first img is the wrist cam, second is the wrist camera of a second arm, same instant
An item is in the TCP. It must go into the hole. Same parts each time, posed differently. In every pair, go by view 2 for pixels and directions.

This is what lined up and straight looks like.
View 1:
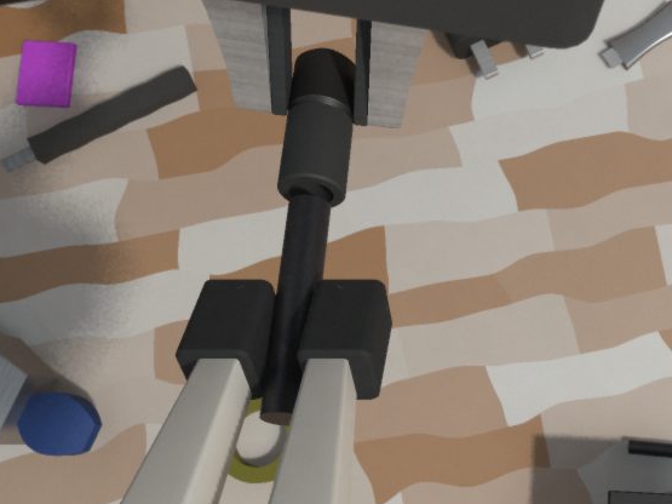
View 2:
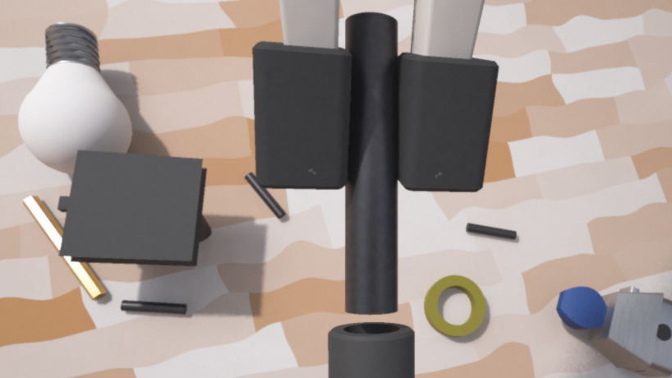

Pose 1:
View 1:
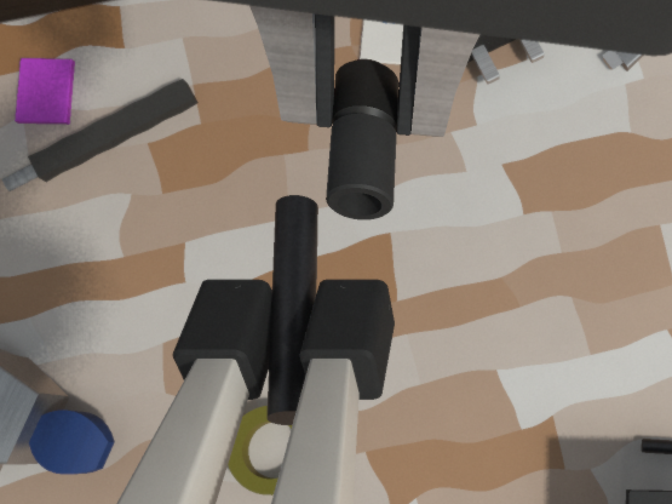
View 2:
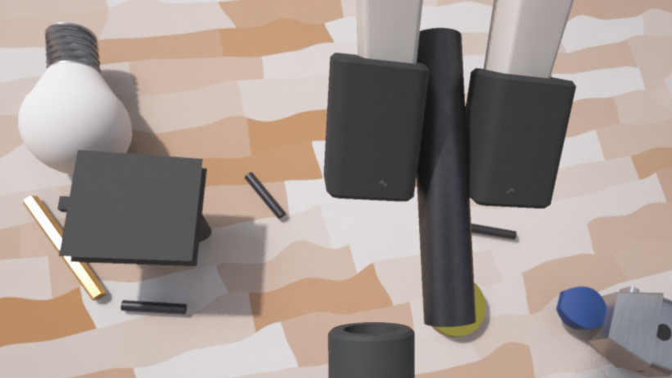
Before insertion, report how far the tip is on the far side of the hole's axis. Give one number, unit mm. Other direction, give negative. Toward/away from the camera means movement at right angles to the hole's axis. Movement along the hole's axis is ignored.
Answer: 1.0
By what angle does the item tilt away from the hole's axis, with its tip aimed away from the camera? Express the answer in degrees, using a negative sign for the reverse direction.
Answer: 0.8
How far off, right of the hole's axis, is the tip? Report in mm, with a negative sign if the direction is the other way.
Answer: 9.0
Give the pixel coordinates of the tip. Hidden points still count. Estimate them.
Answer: [449, 321]

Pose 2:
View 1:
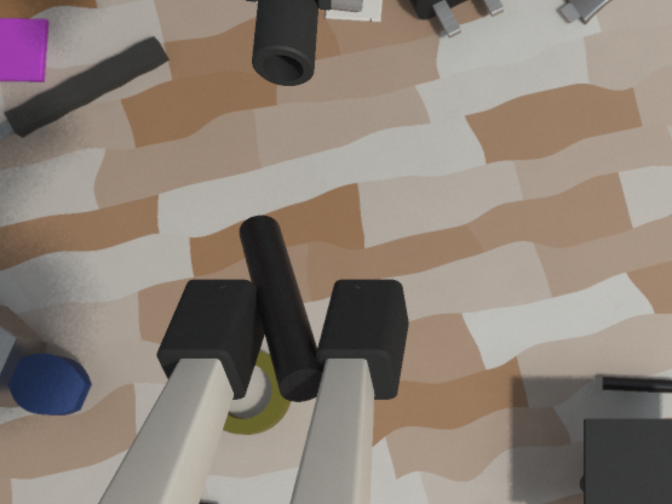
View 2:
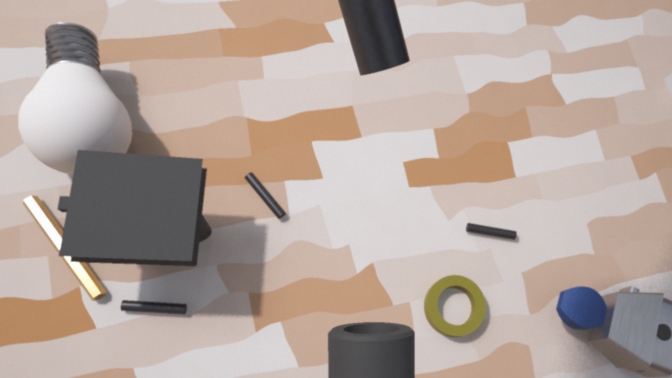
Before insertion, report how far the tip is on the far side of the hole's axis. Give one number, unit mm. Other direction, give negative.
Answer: 1.0
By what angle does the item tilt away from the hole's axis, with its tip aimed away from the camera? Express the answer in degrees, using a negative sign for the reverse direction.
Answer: 22.5
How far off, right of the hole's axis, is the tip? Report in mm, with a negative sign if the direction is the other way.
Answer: 1.5
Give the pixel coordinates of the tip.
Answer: [384, 67]

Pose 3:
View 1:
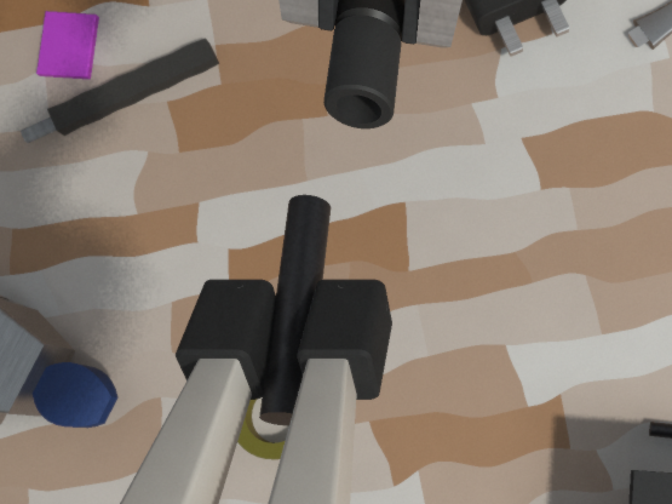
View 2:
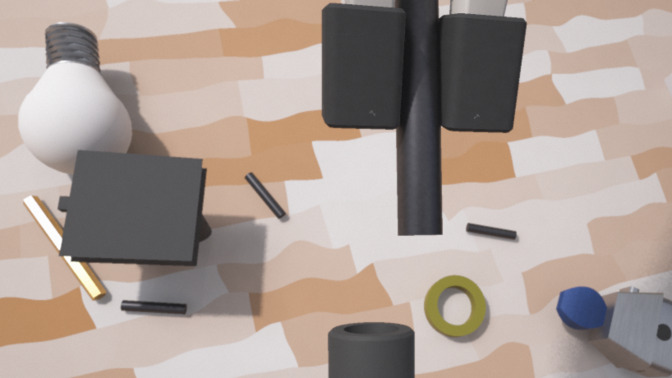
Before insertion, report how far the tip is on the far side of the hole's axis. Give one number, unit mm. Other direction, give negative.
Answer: 10.1
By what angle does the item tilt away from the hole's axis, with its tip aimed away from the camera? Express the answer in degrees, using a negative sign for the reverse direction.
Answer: -0.3
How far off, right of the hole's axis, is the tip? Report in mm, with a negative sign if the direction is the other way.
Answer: 6.0
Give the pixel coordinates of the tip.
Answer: [420, 235]

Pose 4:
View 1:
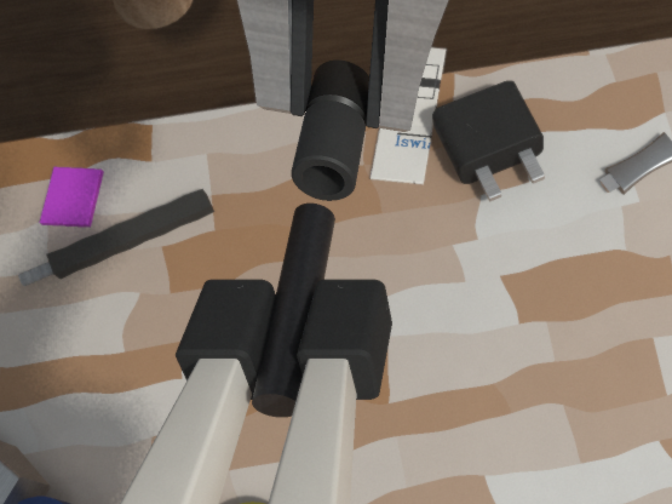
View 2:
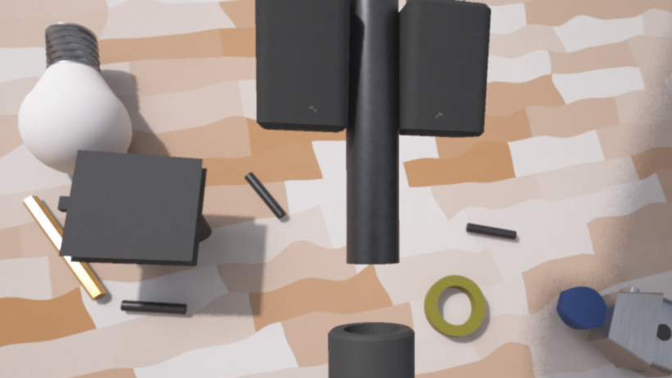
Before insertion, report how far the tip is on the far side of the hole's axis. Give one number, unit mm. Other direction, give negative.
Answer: 0.0
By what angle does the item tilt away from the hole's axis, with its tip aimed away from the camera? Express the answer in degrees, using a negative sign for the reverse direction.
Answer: 0.2
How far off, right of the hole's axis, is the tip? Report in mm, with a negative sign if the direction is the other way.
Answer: 0.2
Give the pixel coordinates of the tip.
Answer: [373, 263]

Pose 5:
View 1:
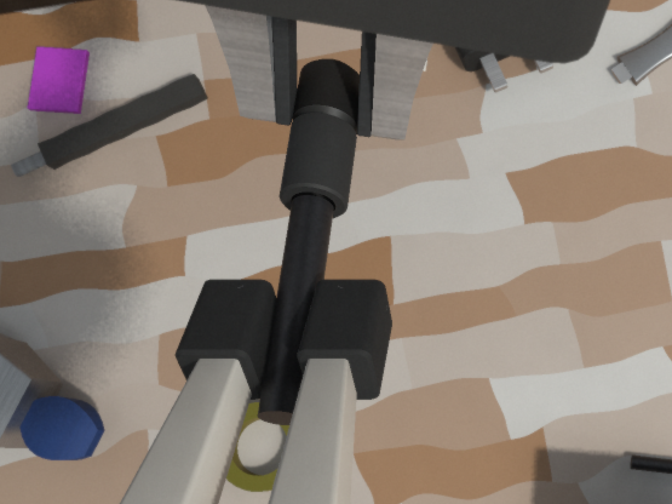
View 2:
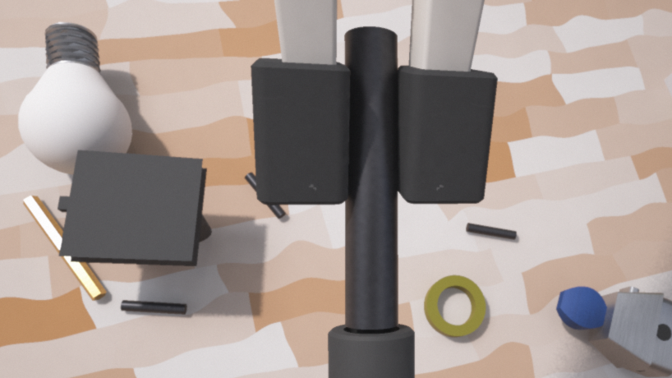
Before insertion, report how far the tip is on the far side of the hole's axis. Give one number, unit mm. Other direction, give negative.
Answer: -0.1
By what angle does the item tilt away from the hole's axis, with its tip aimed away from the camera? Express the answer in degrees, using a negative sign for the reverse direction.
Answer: 0.0
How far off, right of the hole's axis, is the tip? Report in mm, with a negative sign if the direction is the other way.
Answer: 0.0
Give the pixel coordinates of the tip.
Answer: [371, 324]
